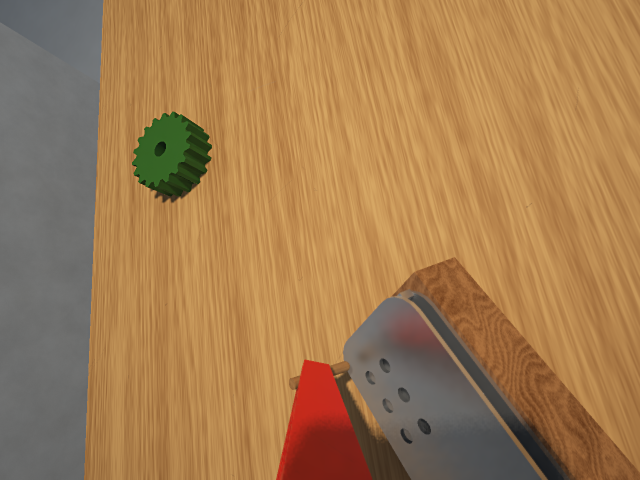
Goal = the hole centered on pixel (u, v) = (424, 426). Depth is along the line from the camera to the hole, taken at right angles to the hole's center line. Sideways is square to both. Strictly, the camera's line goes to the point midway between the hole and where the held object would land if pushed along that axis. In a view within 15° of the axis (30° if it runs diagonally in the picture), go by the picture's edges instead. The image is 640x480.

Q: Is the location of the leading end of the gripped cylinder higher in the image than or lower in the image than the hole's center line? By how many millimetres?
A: 33.8 mm higher
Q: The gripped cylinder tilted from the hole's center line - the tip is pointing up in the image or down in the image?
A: down
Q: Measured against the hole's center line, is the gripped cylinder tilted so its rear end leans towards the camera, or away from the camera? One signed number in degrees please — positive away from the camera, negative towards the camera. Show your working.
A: Tip at (348,365)
30 mm back along its center line: (293,383)
If it were straight, that would be at (291,394)
The difference has a component of 5.8 px towards the camera
At about 1.2 px/mm, that's 5.8 / 1.2 = 4.8 mm
Its rear end leans asin(4.8 / 30) = 9° that way, so its tip points away from the camera
Final answer: -9
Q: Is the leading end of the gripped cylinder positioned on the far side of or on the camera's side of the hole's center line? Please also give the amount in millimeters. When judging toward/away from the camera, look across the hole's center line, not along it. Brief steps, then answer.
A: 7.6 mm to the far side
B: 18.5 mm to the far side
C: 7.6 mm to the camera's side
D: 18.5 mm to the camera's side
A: Tip at (348,365), hole at (424,426)
Gap along the axis ≈ 3.4 mm
Pushed straight in, it lands at (354,362)
Its miss has a component of 27.4 px away from the camera
Scale that way ≈ 1.48 px/mm
Offset = 27.4 / 1.48 = 18.5 mm
Final answer: B
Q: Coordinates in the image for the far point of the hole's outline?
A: (419,428)
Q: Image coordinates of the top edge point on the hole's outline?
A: (419,418)
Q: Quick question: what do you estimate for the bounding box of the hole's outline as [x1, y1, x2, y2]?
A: [417, 418, 430, 434]
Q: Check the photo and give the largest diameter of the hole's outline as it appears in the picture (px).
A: 18
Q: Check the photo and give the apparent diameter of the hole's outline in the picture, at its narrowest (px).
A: 10
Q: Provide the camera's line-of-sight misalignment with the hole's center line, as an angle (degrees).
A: 51
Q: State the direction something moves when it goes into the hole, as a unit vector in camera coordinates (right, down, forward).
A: [0.79, -0.18, 0.59]
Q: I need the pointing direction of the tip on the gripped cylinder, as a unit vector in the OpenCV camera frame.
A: [0.75, -0.01, 0.66]
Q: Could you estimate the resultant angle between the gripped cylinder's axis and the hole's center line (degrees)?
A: 11
